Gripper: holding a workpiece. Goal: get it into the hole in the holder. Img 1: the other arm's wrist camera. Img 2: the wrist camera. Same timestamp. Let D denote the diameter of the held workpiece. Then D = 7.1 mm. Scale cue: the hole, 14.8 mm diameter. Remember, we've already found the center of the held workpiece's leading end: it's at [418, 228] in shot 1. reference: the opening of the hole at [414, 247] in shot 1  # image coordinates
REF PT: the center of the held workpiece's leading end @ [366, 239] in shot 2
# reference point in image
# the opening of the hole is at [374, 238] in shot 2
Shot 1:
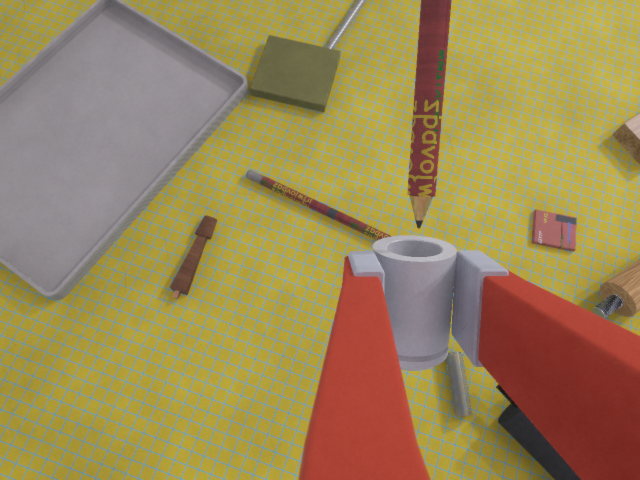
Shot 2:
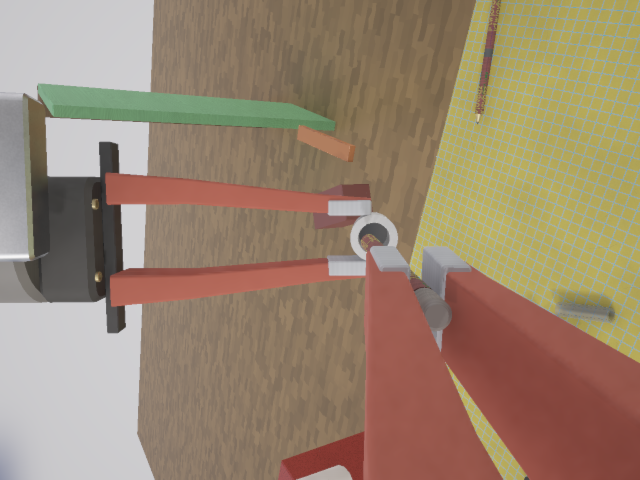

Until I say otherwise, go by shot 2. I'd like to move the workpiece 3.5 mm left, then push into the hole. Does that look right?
No. That move goes the wrong way. Tilt the workpiece's rear end 6 degrees left and 2 degrees up in the image, pivoting on its leading end. Move the workpiece 3.5 mm right. Then guide it straight in.
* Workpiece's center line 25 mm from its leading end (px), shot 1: [426, 129]
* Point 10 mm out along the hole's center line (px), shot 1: [416, 211]
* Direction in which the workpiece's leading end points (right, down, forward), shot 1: [-0.04, 0.98, 0.20]
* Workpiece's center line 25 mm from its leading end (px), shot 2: [373, 247]
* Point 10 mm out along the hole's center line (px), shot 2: [374, 240]
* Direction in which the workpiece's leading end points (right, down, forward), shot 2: [-0.02, -0.13, 0.99]
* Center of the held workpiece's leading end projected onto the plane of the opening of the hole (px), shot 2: [366, 238]
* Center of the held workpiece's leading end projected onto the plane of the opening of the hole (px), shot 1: [417, 251]
